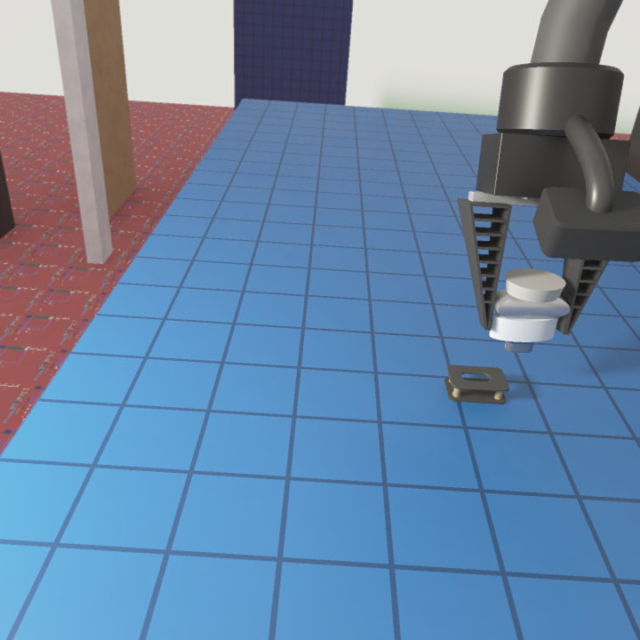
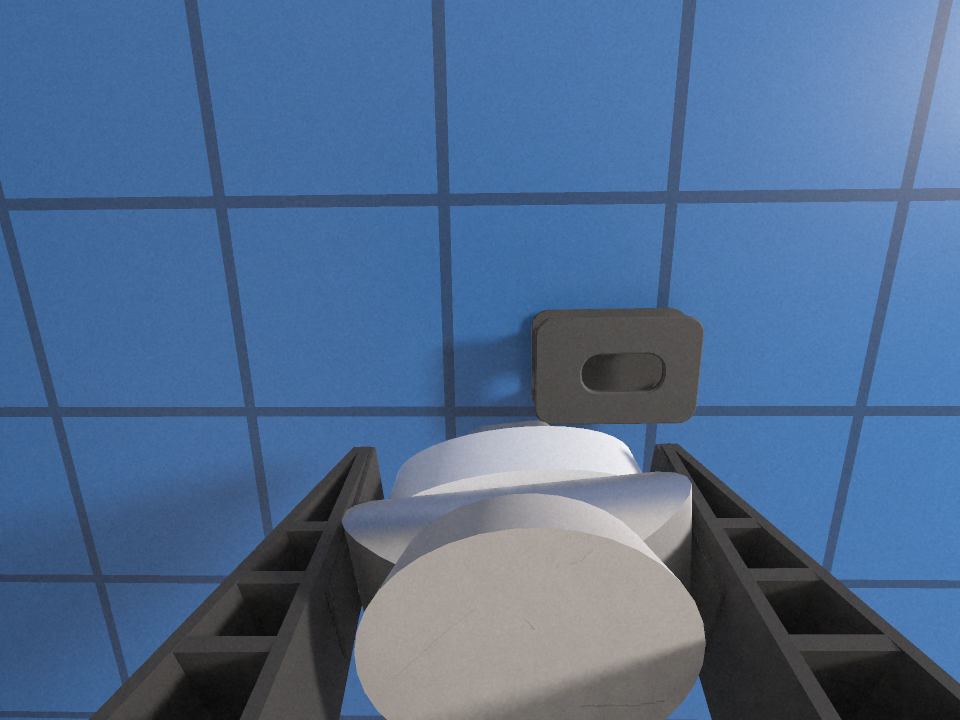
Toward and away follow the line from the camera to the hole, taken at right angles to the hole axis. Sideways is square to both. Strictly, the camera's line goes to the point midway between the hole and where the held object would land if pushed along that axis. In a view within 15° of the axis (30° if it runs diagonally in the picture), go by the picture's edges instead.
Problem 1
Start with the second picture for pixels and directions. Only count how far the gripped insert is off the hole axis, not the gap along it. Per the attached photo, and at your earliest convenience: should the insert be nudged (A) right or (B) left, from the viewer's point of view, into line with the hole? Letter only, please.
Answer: A
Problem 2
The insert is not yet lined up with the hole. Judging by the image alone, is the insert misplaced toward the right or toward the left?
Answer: Toward the left
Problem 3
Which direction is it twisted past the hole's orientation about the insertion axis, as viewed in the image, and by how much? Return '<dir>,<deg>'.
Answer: counterclockwise,6
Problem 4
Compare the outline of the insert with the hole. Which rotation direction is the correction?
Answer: Clockwise
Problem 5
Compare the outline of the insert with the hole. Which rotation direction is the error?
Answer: Counterclockwise
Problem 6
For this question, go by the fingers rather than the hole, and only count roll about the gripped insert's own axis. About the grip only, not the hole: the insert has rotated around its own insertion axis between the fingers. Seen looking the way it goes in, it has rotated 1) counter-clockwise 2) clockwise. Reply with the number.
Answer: 1
